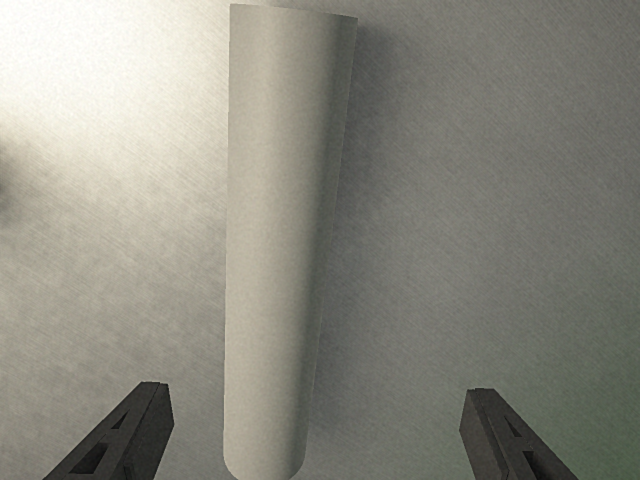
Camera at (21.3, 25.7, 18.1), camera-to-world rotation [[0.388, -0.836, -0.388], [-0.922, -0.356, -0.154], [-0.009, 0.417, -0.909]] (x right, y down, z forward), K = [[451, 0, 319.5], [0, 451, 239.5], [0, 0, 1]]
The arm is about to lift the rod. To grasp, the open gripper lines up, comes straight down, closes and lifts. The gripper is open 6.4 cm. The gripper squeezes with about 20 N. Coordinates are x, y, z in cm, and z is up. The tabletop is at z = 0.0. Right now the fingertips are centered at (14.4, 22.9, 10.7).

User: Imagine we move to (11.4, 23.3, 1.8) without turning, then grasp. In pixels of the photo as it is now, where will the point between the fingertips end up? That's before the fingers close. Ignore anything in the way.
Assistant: (284, 294)

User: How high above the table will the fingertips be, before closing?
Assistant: 1.8 cm

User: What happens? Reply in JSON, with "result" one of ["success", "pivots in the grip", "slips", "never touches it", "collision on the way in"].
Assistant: {"result": "success"}
